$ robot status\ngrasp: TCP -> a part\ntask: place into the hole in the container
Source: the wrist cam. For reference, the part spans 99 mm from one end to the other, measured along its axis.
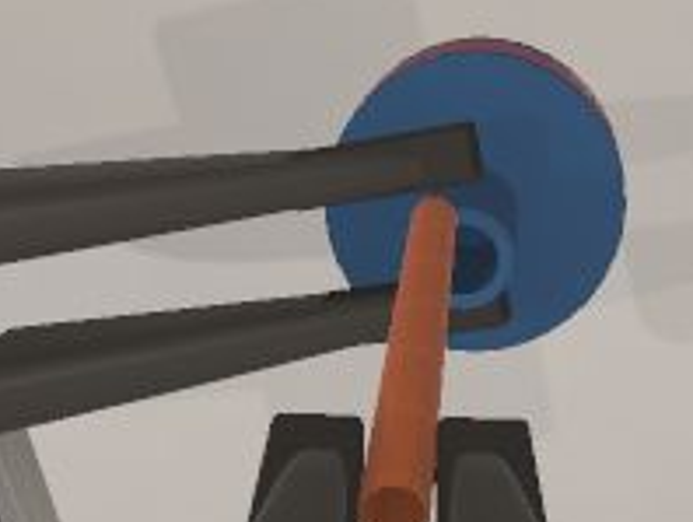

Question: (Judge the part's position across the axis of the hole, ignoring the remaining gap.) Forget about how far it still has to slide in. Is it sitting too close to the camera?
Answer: Yes
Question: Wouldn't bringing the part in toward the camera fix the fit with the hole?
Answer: No
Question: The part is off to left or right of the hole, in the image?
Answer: Left
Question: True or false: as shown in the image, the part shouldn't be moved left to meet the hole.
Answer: True
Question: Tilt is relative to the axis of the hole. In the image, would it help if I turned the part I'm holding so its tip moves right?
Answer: Yes
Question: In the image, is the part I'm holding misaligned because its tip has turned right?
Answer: No
